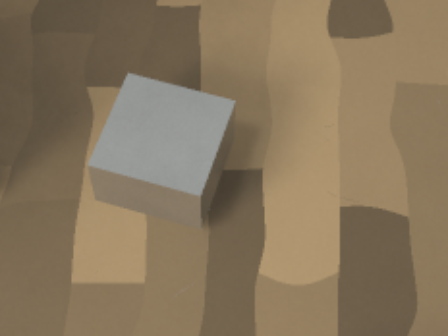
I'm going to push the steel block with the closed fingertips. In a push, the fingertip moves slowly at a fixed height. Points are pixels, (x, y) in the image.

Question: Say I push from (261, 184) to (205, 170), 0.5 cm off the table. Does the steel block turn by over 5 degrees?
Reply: No

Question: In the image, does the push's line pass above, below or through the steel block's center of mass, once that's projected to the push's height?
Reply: Through it

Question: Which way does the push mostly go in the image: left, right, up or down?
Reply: left
